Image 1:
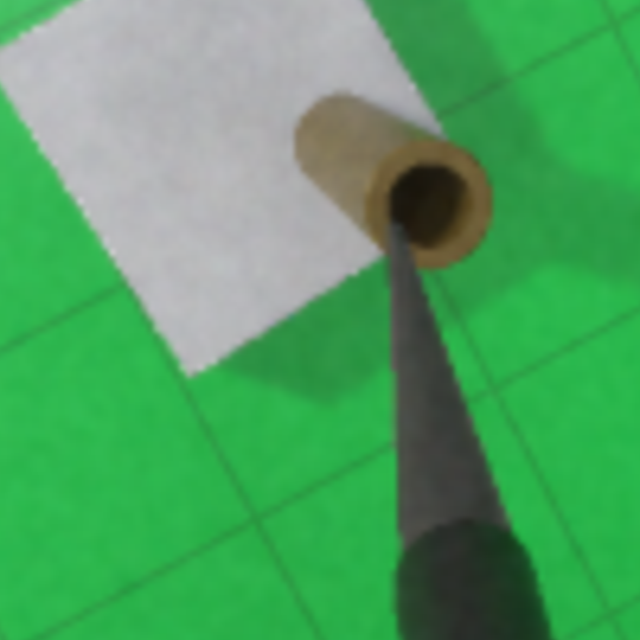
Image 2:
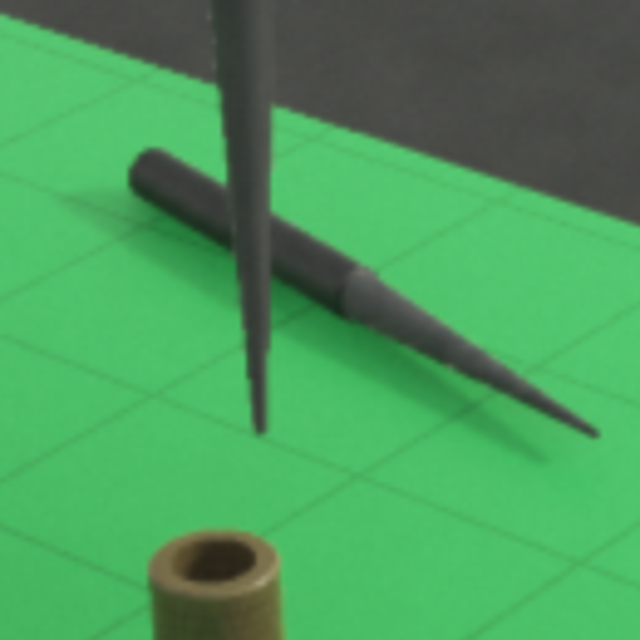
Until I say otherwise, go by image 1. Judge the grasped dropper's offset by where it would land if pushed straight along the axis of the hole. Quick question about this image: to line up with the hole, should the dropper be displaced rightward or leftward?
It should be displaced rightward.
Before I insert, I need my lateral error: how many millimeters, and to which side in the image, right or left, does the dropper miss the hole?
5.8 mm, left
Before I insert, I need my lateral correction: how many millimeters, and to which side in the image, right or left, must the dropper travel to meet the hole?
5.8 mm, right
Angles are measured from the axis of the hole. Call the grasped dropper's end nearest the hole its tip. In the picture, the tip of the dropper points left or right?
right
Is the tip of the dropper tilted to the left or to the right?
The tip is tilted to the right.
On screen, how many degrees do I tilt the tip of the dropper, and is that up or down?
13.2°, down
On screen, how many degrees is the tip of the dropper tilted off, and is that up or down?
13.2°, up
